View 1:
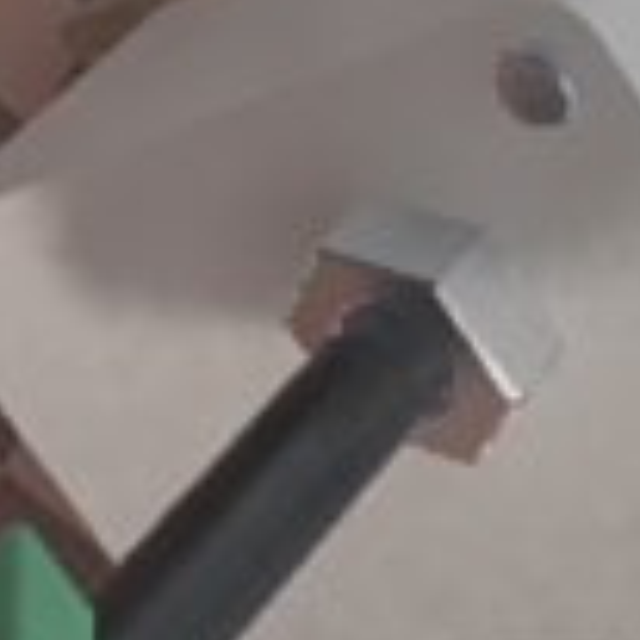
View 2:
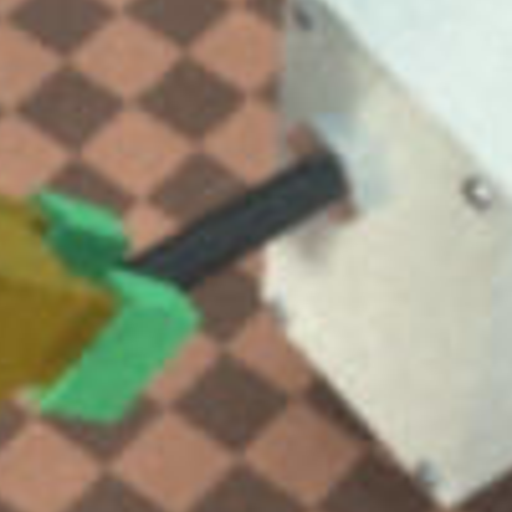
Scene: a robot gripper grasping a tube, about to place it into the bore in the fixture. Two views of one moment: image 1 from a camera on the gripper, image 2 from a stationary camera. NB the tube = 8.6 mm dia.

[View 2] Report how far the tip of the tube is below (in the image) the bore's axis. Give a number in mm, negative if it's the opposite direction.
+1
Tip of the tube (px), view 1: (369, 385)
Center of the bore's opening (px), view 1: (392, 361)
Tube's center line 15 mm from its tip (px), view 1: (239, 532)
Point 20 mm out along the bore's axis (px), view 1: (218, 558)
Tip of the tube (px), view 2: (310, 187)
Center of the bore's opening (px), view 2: (321, 176)
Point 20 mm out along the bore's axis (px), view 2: (212, 239)
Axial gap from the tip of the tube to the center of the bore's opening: 2 mm
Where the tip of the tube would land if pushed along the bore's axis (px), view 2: (322, 180)
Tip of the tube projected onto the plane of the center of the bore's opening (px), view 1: (387, 364)
